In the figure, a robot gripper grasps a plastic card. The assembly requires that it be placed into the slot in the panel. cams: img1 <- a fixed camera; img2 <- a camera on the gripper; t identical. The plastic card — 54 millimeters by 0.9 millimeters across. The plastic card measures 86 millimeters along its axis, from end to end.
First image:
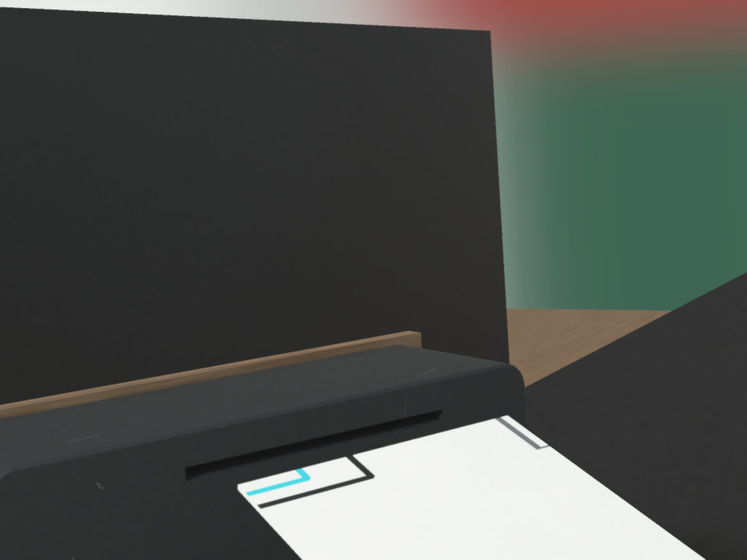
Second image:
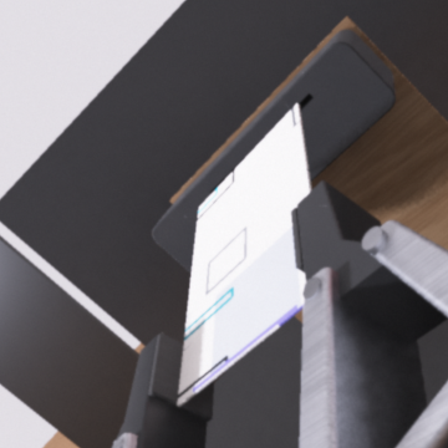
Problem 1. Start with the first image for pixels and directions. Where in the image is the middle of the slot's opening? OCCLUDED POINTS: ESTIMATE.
(323, 442)
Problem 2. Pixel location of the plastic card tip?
(380, 449)
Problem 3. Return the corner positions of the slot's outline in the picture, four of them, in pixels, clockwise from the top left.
(185, 467), (443, 409), (444, 421), (186, 481)
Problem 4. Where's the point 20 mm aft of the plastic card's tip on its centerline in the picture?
(446, 507)
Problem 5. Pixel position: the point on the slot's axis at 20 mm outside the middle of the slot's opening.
(385, 462)
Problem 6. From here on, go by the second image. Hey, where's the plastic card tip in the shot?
(245, 159)
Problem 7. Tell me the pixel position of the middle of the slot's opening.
(259, 147)
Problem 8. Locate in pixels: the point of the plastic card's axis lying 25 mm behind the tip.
(245, 201)
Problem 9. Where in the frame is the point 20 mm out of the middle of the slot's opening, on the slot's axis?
(248, 164)
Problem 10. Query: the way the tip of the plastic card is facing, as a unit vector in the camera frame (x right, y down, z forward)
[0.00, -0.63, 0.78]
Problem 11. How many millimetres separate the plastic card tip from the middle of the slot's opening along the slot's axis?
18.4 mm
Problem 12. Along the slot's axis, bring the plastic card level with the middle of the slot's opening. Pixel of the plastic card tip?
(255, 144)
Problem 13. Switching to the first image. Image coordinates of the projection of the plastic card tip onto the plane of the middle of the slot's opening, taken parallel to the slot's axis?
(322, 432)
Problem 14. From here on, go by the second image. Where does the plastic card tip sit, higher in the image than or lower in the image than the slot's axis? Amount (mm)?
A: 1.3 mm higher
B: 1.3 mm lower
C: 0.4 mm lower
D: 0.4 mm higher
A
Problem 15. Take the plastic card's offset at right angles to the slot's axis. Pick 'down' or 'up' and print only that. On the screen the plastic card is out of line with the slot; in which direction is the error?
up
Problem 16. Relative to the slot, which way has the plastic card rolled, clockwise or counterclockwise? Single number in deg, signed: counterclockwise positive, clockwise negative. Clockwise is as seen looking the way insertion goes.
2
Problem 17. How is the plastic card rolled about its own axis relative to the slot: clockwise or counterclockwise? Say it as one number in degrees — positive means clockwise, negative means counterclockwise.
-2
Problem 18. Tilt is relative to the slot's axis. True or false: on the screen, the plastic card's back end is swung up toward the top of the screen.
False
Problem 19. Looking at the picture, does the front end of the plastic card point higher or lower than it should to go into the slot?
higher
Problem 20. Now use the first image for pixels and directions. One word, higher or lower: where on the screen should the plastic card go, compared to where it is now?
lower
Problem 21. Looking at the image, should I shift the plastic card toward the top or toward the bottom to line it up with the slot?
Shift it toward the bottom of the image.
